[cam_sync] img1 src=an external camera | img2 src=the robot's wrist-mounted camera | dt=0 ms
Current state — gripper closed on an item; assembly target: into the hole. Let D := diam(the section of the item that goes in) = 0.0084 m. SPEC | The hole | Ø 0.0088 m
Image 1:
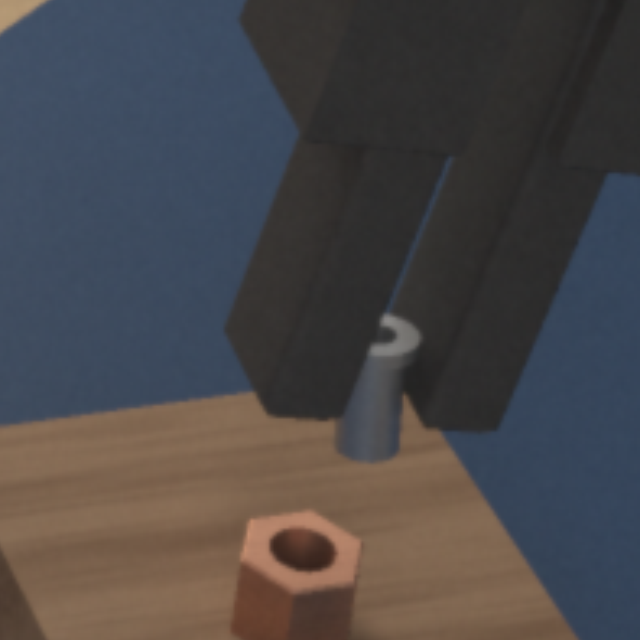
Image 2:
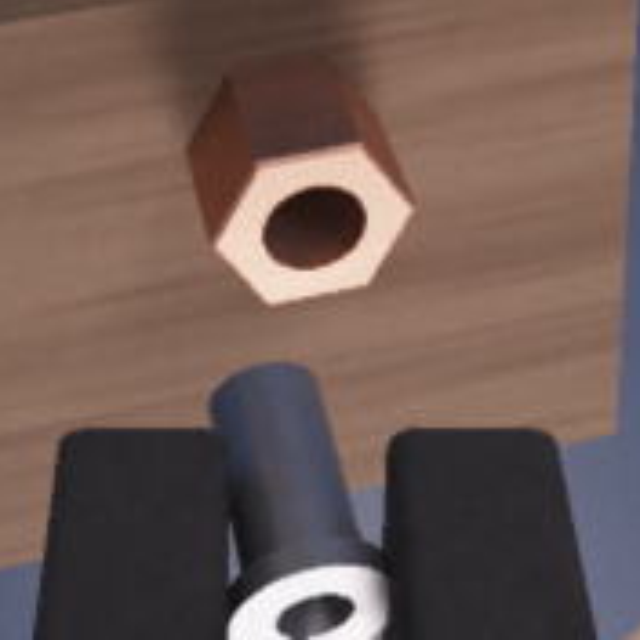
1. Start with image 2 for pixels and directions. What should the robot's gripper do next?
Swing the item's tail end 9 deg towards the camera, pivoting on its leading end. Move the item 7.5 mm right. Then push it straight in.
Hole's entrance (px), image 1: [303, 549]
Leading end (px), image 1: [365, 446]
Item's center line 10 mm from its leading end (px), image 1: [371, 376]
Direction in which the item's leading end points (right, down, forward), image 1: [-0.02, 0.93, 0.36]
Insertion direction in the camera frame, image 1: [-0.06, 0.87, 0.50]
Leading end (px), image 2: [264, 398]
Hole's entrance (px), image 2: [314, 228]
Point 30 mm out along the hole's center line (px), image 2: [422, 544]
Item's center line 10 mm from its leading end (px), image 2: [294, 527]
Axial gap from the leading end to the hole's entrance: 14.5 mm
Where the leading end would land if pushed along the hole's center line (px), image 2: [226, 259]
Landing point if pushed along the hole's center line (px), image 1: [351, 534]
